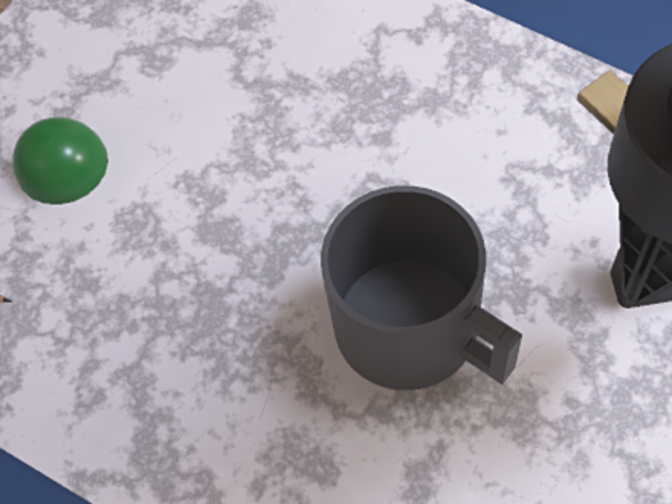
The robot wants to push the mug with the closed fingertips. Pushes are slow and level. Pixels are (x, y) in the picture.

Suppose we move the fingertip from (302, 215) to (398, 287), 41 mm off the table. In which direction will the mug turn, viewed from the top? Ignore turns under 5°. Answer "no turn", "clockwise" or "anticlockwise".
no turn
